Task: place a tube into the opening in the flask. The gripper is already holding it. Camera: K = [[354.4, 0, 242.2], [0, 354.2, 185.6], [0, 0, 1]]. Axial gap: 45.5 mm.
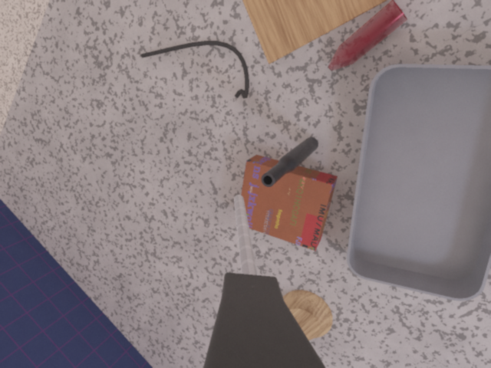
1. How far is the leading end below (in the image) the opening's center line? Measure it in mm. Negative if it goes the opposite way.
-1
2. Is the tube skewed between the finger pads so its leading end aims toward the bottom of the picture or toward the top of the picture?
Up
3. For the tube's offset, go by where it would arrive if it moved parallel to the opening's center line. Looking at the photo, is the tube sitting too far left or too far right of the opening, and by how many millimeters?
Too far left, 2 mm
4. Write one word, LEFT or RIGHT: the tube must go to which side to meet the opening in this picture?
RIGHT
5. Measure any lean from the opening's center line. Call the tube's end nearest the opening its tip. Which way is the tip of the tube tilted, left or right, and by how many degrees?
Left, 26 degrees
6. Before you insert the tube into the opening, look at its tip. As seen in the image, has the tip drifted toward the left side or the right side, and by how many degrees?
The left side, 26 degrees
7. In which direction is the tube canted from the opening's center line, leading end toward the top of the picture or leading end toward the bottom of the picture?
Down
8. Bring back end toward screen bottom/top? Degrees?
Toward screen bottom, 3°
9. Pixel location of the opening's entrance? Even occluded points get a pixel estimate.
(267, 180)
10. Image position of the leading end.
(238, 199)
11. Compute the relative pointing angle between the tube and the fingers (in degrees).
7 degrees
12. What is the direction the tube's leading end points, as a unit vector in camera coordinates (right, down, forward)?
[-0.05, -0.26, 0.96]
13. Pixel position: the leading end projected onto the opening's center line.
(242, 201)
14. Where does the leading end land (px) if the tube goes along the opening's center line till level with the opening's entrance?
(264, 178)
